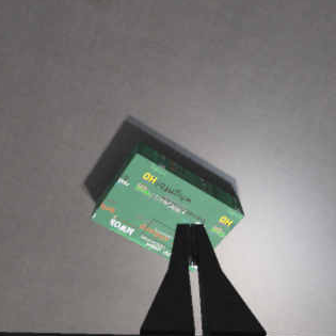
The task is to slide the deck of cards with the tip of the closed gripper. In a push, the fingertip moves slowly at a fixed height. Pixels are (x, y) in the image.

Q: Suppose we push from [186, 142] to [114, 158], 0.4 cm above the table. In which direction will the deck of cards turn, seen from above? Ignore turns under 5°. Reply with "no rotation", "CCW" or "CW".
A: CCW
